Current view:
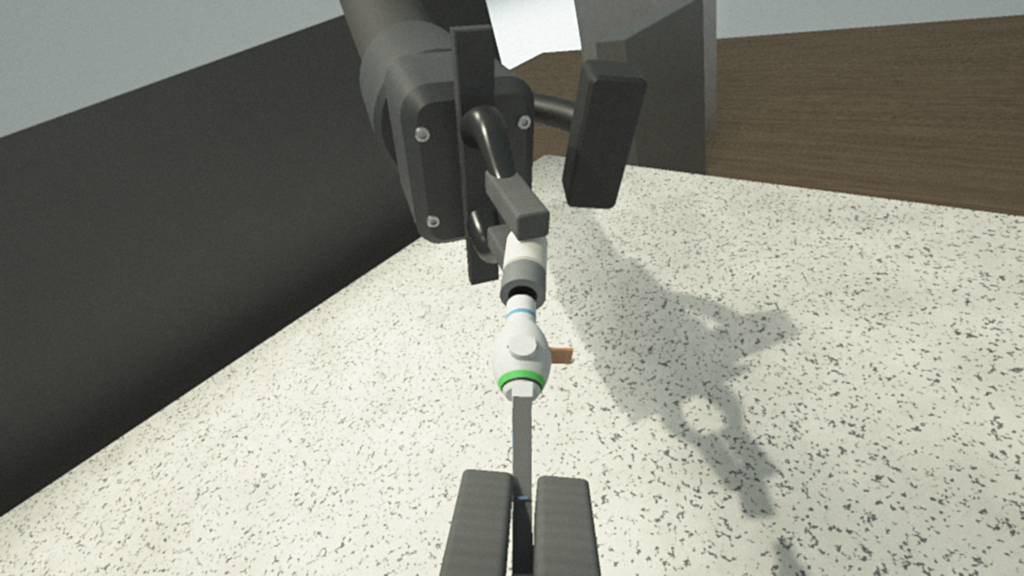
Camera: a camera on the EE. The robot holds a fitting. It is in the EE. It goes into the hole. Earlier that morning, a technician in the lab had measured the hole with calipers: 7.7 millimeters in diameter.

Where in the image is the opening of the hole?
x=522, y=296
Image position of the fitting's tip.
x=521, y=304
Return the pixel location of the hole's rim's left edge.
x=507, y=295
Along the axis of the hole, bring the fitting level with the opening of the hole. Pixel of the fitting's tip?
x=524, y=274
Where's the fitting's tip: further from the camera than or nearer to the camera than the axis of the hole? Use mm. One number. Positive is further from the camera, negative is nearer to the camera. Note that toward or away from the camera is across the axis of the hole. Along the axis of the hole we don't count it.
-7.6
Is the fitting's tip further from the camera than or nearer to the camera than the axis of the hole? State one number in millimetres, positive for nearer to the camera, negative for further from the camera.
7.6
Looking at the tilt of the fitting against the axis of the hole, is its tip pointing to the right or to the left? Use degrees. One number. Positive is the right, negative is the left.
-4
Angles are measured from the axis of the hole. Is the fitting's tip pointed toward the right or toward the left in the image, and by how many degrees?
Toward the left, 4°
